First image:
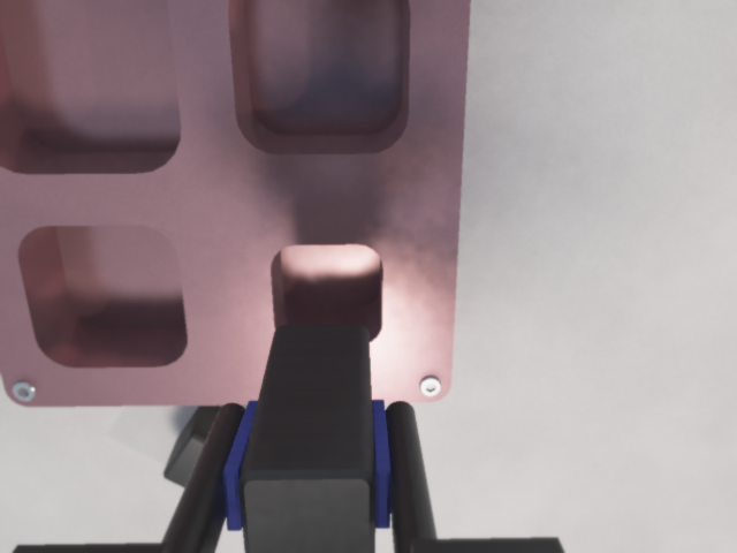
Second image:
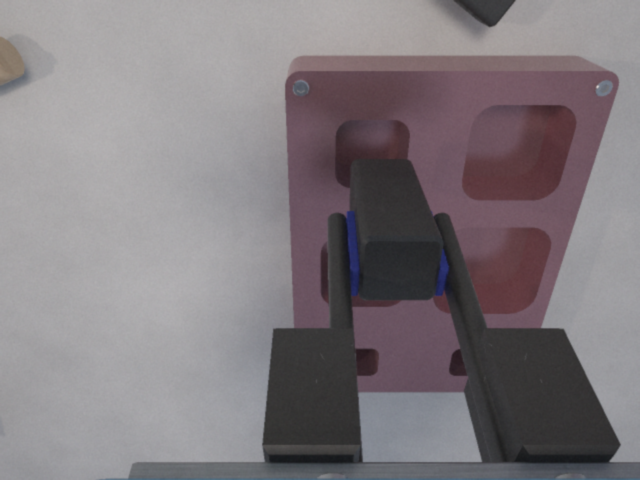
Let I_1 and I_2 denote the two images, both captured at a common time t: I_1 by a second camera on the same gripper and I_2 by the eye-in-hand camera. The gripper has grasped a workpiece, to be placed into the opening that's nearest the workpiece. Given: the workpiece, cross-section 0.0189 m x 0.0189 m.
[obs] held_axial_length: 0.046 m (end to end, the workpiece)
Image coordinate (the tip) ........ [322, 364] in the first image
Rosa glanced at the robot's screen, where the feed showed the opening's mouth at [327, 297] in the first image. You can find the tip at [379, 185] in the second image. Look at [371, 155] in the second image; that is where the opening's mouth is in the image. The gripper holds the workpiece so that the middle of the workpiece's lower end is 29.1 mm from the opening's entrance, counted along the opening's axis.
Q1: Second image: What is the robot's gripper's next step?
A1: It's lined up and straight, so guide it straight in.
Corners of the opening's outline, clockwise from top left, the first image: [268, 245], [383, 244], [382, 345], [275, 347]
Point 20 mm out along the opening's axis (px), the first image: [324, 335]
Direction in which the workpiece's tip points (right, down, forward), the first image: [-0.02, -0.39, 0.92]
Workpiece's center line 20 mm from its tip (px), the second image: [387, 217]
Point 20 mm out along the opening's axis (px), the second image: [376, 178]
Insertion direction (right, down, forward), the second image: [0.00, -0.53, 0.85]
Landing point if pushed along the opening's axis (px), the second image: [371, 150]
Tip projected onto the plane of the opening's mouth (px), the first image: [328, 303]
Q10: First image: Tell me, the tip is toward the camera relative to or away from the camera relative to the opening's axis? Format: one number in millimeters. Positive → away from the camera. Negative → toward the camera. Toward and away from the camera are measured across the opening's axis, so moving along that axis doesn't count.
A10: 1.7
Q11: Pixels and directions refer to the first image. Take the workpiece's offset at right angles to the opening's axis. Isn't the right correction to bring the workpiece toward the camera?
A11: Yes
